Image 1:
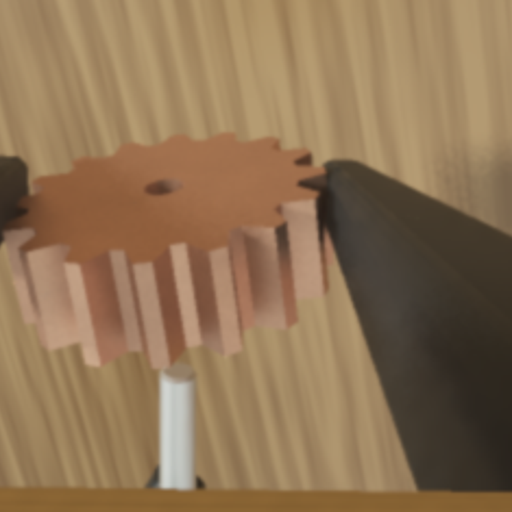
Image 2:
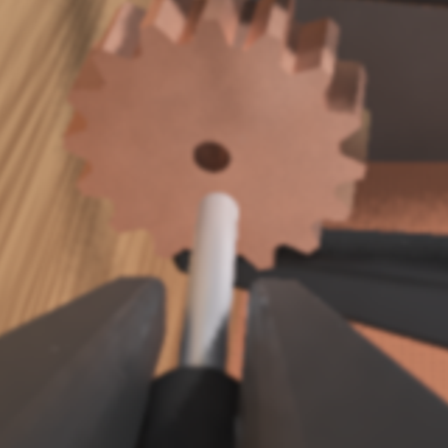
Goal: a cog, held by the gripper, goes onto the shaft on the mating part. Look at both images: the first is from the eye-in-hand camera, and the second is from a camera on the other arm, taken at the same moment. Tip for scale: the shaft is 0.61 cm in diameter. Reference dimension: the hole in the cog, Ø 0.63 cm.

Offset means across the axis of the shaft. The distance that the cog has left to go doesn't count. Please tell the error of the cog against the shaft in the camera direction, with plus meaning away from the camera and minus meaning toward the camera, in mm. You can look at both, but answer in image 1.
+1.8 mm
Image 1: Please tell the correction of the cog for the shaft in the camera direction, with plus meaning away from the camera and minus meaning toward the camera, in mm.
-1.8 mm
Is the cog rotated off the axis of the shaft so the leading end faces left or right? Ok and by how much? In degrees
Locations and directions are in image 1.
Right, 8 degrees
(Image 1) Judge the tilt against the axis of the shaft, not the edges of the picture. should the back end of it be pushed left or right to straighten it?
right
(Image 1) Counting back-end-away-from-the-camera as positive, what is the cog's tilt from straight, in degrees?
-6 degrees
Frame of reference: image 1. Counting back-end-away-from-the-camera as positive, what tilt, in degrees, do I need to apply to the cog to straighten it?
6 degrees
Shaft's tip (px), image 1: (178, 370)
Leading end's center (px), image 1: (178, 275)
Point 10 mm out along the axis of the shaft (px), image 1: (178, 314)
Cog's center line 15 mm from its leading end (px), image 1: (164, 190)
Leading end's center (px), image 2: (211, 157)
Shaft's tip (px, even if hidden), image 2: (217, 208)
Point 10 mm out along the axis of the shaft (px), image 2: (221, 176)
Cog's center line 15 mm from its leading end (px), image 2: (225, 107)
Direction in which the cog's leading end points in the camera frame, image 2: [-0.14, 0.65, -0.75]
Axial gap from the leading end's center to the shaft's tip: 16.0 mm
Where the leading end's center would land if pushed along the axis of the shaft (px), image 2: (205, 207)
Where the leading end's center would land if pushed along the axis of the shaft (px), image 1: (178, 365)
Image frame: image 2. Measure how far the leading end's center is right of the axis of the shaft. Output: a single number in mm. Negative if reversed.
-1.8
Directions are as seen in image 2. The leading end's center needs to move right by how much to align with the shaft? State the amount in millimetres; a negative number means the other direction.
1.8
